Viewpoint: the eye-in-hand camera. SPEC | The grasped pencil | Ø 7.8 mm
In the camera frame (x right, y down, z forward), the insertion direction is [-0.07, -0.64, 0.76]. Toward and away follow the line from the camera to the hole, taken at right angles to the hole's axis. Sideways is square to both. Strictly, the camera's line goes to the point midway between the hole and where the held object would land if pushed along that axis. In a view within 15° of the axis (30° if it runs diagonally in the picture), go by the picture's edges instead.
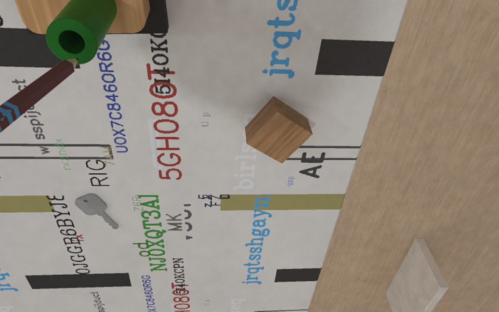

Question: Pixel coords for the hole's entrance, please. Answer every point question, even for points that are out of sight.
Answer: [71, 42]
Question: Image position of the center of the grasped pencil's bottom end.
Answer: [77, 58]
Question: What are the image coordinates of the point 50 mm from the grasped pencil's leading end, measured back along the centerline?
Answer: [26, 98]
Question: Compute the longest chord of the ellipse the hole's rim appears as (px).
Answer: 28 px
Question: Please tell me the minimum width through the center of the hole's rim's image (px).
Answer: 21 px
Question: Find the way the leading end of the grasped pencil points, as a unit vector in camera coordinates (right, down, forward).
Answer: [0.02, -0.53, 0.85]
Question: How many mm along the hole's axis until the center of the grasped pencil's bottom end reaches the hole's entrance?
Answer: 9 mm
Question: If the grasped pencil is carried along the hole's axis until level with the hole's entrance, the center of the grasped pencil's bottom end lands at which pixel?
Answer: [82, 50]
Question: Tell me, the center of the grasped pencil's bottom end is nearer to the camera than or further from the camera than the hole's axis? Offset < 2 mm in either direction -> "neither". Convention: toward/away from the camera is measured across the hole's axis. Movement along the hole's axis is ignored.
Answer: neither
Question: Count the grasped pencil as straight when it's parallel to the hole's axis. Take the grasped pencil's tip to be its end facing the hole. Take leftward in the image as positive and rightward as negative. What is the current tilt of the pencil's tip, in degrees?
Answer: -10°
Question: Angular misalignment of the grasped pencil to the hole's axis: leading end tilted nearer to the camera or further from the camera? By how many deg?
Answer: Further, 3°
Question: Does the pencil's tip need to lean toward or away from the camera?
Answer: It needs to lean toward the camera.
